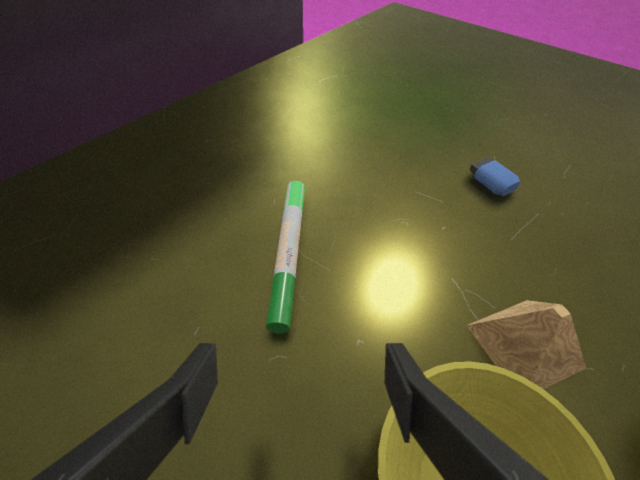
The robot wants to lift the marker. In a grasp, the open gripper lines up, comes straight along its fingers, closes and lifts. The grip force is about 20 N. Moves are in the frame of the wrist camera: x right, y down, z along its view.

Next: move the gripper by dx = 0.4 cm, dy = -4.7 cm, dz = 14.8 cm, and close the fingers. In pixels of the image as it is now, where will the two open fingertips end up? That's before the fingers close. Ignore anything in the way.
[274, 241] and [356, 242]

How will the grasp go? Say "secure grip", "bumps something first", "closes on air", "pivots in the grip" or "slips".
secure grip

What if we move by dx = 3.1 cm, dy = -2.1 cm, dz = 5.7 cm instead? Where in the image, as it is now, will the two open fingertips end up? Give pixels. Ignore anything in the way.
[303, 290] and [423, 290]

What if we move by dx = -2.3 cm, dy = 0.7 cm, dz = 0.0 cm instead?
[159, 380] and [327, 379]

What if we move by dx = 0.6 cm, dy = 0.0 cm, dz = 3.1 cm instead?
[248, 341] and [386, 341]

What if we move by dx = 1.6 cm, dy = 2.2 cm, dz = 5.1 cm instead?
[275, 372] and [398, 372]
